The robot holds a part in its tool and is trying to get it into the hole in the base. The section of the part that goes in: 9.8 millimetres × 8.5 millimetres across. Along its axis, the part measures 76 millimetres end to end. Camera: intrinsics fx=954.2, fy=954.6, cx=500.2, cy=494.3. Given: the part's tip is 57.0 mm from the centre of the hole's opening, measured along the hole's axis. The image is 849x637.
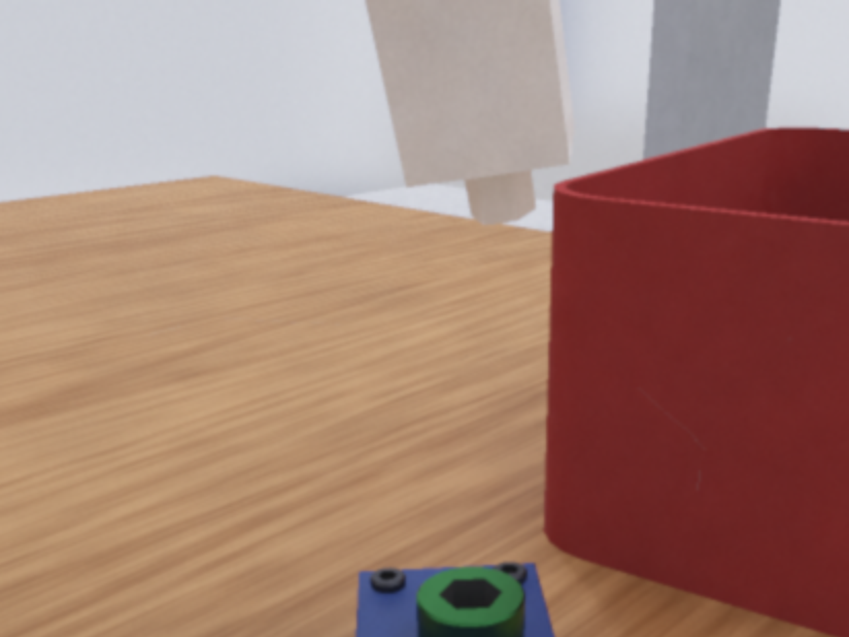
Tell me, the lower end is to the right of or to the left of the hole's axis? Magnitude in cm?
0.5 cm right

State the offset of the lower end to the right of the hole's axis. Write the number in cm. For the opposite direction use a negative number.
0.5

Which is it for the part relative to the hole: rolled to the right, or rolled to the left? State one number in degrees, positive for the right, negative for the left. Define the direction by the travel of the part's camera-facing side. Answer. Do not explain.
-12

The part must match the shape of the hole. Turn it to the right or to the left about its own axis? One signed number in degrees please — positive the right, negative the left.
12

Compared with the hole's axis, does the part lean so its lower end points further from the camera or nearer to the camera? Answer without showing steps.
Further

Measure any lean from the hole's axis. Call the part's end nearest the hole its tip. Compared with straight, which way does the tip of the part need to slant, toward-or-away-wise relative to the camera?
Toward the camera

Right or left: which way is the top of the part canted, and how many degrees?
Left, 10 degrees

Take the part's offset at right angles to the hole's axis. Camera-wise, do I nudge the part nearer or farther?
nearer
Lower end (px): x=503, y=214
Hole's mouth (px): x=470, y=593
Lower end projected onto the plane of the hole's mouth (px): x=501, y=551
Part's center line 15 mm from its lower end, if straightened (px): x=504, y=104
